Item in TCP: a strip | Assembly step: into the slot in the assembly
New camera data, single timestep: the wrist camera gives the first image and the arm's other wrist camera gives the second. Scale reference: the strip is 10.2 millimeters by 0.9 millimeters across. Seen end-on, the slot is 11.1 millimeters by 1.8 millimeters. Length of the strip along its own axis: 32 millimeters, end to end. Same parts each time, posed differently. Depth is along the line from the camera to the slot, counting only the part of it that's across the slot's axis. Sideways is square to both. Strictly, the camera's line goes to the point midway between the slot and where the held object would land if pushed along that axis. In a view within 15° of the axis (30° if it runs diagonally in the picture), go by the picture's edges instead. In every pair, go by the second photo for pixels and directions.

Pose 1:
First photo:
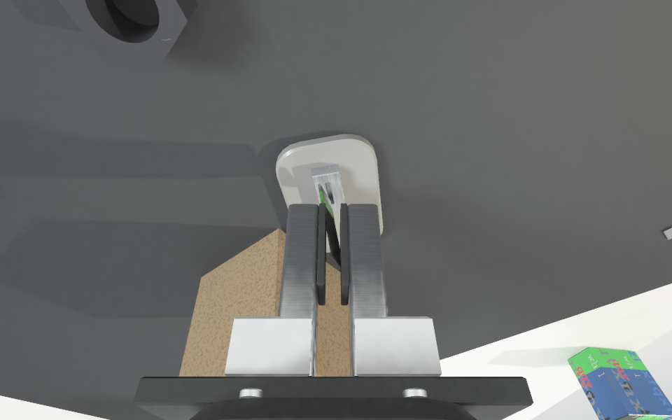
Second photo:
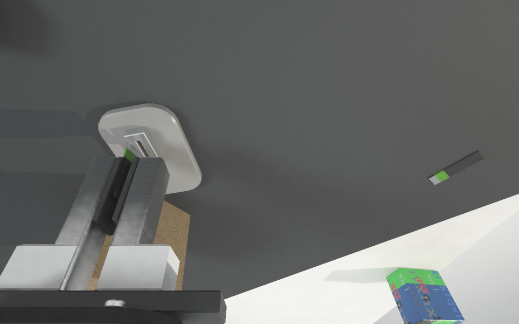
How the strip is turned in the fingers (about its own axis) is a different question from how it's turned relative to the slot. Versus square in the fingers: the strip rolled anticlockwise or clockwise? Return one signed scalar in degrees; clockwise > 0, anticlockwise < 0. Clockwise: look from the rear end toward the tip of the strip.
-22
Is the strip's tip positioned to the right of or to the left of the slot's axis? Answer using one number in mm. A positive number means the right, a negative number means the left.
-3.3
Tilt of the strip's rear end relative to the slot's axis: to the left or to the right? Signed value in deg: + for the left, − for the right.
-5
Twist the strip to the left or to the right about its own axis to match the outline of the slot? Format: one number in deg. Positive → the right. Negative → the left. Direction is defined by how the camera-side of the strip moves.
13
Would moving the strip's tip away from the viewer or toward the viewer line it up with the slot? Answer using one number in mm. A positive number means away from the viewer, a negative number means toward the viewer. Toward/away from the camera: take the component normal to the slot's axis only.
1.6
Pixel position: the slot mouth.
[142, 149]
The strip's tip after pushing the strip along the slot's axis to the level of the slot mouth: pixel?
[136, 145]

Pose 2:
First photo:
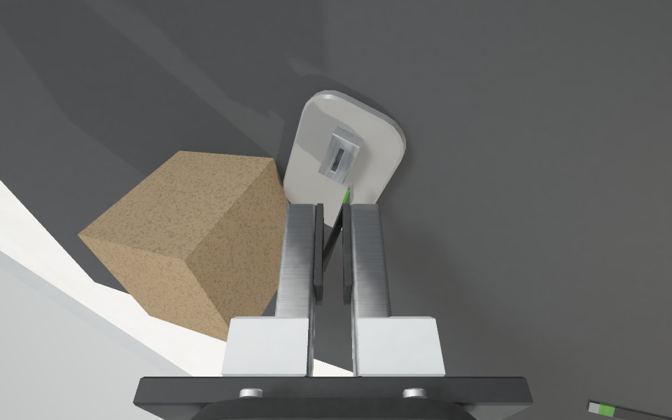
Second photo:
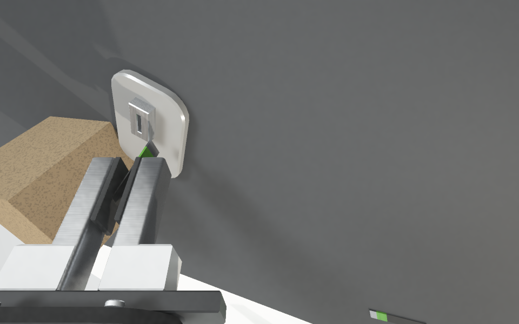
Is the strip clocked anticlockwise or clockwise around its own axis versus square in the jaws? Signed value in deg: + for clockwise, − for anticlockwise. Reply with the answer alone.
-4
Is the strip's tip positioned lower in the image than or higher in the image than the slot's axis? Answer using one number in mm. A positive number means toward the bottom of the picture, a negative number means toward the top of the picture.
11.9
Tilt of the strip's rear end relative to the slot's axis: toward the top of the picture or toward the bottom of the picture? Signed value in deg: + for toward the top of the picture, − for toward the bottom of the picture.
-11
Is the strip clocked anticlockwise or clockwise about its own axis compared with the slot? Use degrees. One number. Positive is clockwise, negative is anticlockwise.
-17
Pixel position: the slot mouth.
[139, 124]
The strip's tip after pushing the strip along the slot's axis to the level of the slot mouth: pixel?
[156, 144]

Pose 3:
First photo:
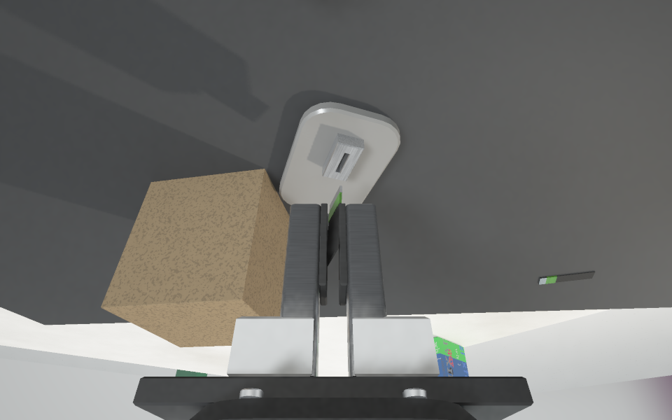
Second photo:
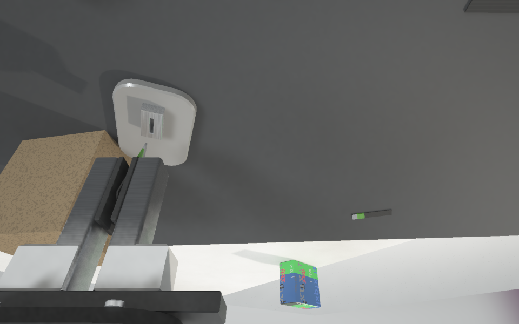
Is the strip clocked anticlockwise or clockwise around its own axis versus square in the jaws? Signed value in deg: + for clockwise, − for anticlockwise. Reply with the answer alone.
22
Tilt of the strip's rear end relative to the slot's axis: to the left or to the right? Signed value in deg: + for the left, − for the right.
8
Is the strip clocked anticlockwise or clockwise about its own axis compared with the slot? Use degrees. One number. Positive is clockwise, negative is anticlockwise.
3
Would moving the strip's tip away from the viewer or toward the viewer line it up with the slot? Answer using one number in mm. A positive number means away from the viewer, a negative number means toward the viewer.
-5.9
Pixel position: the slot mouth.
[151, 126]
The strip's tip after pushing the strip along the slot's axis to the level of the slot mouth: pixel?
[150, 133]
